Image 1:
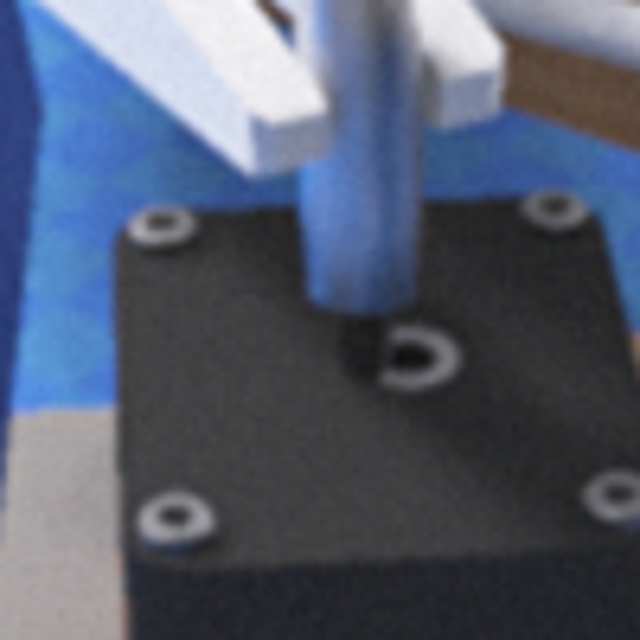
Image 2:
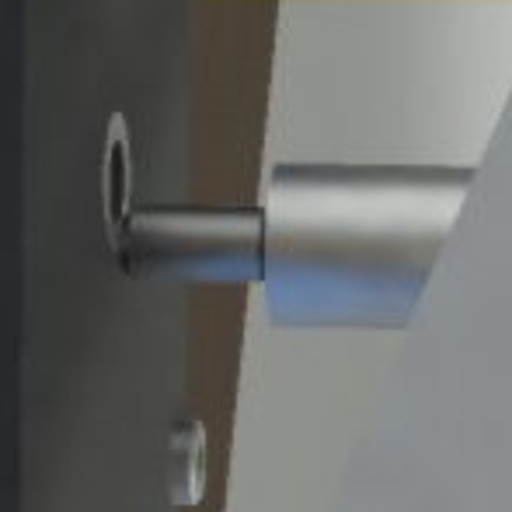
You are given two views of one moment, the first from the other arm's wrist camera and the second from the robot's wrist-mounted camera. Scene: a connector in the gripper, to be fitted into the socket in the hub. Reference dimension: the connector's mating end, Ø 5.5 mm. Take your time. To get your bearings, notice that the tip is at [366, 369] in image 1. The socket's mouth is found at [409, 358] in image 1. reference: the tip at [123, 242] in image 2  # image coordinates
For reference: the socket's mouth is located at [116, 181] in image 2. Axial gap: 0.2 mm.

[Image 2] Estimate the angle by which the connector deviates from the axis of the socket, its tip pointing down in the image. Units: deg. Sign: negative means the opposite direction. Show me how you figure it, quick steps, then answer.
Tip at [123, 242]
20 mm back along its center line: [397, 246]
If it were straight, that would be at [397, 242]
The difference has a component of 4.6 px down in the image
At about 13.88 px/mm, that's 4.6 / 13.88 = 0.3 mm
Its back end leans asin(0.3 / 20) = 1° that way, so its tip points up in the image
Answer: -1

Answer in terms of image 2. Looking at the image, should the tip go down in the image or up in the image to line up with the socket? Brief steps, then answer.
Tip at [123, 242], socket at [116, 181]
Gap along the axis ≈ 0.2 mm
Pushed straight in, it lands at [121, 242]
Its miss has a component of 60.5 px down in the image
Scale that way ≈ 13.94 px/mm
Offset = 60.5 / 13.94 = 4.3 mm
Answer: Up

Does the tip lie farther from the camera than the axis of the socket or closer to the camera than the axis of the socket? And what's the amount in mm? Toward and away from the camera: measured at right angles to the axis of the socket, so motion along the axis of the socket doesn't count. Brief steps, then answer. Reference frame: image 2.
Image 2: tip at [123, 242], socket at [116, 181]
Image 1: tip at [366, 369], socket at [409, 358]
Let g be the gap along the axis, d the offset away from image 2's camera, and s the offset downward in image 2
s ≈ 4.3 mm
In image 2 it looks 0.6 mm out along the axis: 0.98 g + 0.19 d = 0.6
In image 1 it looks -1.2 mm out along the axis: 0.81 g - 0.59 d - 0.02 s = -1.2
Solving: g = 0.2 mm, d = 2.2 mm
Answer: Farther, 2.2 mm
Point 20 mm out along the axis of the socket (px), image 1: [410, 192]
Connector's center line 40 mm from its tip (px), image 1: [358, 23]
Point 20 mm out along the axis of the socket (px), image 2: [393, 181]
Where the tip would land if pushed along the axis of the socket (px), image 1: [366, 370]

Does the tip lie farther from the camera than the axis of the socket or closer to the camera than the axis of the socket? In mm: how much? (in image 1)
Closer, 2.3 mm
